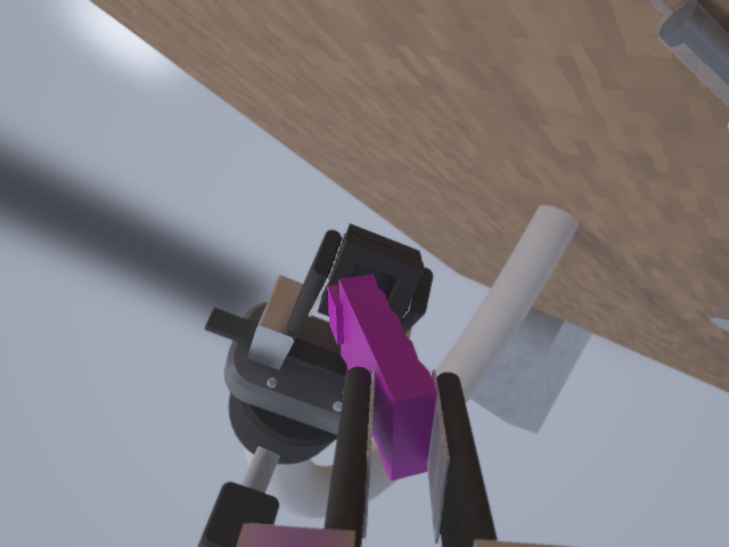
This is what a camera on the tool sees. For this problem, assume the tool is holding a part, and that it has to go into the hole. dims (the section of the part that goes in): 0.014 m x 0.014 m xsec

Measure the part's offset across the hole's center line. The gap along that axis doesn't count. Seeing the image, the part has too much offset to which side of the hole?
The left

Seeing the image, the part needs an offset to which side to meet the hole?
The right

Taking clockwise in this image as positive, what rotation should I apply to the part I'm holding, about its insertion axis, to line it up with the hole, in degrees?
+23.2°

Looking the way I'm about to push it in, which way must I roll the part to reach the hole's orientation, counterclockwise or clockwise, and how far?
Clockwise, 23.2°.

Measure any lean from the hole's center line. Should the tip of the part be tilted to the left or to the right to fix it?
The tip should be tilted to the right.

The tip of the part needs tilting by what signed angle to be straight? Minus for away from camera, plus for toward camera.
-11.3°

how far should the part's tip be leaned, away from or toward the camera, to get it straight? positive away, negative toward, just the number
+11.3°

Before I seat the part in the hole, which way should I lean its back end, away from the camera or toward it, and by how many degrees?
Toward the camera, by 11.3 degrees.
